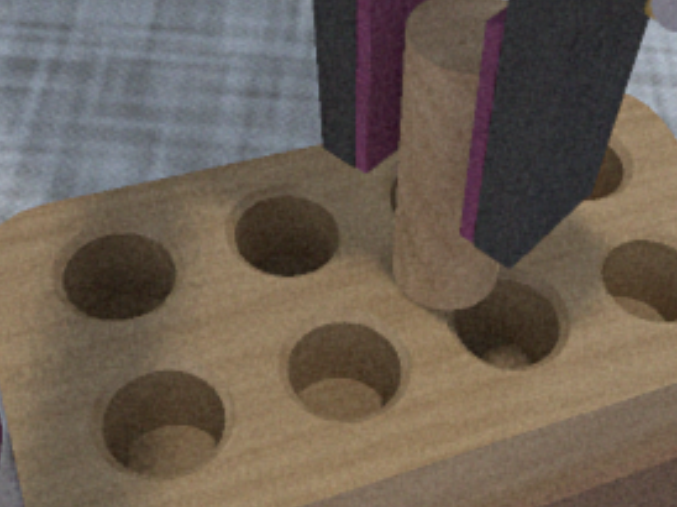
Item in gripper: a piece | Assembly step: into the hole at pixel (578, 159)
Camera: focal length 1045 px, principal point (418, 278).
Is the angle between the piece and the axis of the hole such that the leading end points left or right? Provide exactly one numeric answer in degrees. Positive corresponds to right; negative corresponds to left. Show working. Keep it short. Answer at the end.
Leading end at (445, 268)
30 mm back along its center line: (461, 130)
If it were straight, that would be at (473, 136)
The difference has a component of 13.4 px left
At about 7.16 px/mm, that's 13.4 / 7.16 = 1.9 mm
Its top leans asin(1.9 / 30) = 4° that way, so its leading end points right
Final answer: +4
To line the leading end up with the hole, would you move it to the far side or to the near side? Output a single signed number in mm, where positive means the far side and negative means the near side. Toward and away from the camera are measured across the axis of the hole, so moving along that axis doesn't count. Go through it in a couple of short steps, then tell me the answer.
Leading end at (445, 268), hole at (578, 159)
Gap along the axis ≈ 0.7 mm
Pushed straight in, it lands at (444, 271)
Its miss has a component of 142.8 px to the near side
Scale that way ≈ 4.32 px/mm
Offset = 142.8 / 4.32 = 33.1 mm
Final answer: +33.1
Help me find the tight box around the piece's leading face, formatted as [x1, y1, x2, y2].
[392, 229, 497, 310]
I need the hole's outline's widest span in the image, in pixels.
96 px
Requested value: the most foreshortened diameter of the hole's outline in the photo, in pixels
67 px
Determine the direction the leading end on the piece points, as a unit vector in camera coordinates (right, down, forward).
[-0.05, 0.64, 0.77]
